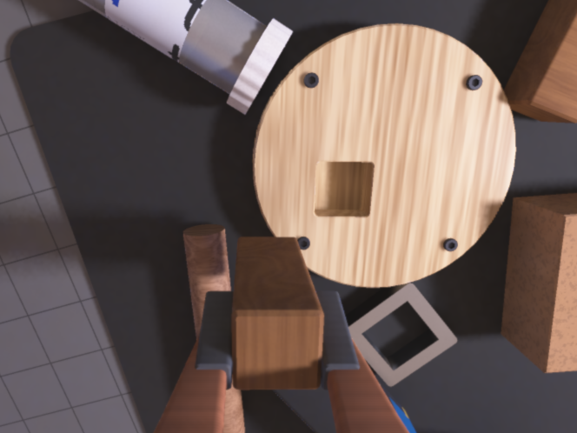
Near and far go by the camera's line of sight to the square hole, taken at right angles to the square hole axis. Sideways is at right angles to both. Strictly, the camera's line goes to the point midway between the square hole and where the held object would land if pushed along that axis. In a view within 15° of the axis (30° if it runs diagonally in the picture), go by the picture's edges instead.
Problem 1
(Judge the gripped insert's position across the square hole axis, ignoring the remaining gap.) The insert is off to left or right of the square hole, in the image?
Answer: Left
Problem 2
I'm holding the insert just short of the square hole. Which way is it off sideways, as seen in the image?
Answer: Left.
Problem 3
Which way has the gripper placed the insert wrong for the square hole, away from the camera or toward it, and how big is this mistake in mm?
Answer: Away from the camera, 8 mm.
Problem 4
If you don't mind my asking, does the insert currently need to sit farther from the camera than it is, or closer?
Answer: closer
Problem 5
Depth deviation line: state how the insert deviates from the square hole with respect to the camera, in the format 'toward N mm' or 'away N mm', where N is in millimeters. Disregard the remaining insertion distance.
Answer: away 8 mm
